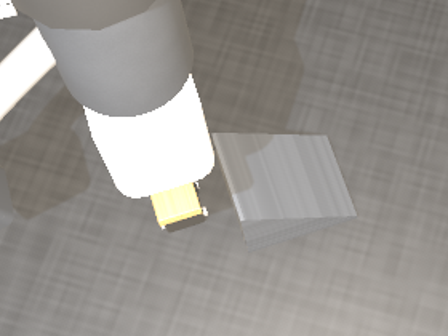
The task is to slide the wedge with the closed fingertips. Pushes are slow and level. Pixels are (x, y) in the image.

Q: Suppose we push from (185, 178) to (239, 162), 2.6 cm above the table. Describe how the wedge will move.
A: It slides, and turns clockwise by about 10° (seen from above).
